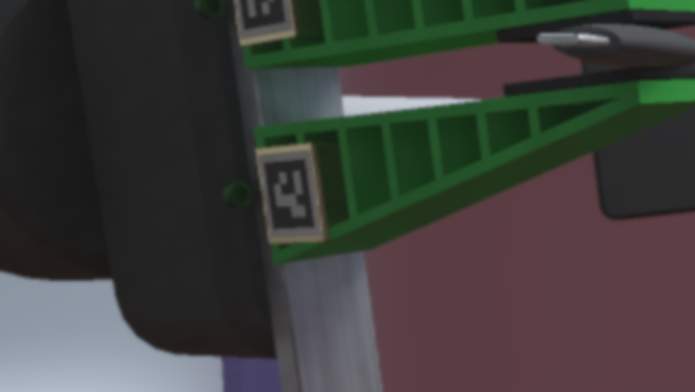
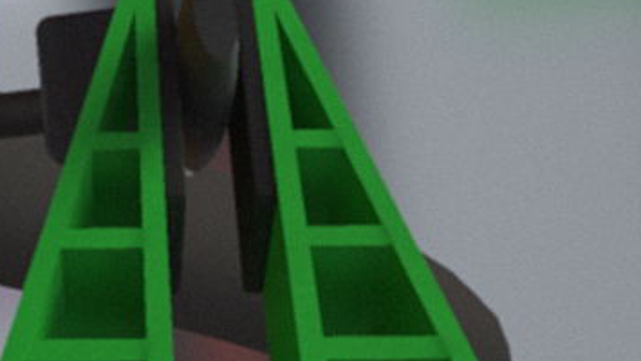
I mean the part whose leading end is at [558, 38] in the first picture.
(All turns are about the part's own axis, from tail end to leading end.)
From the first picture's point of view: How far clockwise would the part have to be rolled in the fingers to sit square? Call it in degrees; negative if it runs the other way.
-6
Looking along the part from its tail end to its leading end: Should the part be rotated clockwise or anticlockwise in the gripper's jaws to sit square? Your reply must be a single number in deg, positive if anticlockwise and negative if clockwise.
-6
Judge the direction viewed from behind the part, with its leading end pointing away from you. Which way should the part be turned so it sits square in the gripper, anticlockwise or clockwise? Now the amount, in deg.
6° clockwise
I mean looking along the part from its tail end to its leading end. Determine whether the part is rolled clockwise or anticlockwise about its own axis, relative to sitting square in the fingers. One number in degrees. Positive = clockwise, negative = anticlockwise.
-6
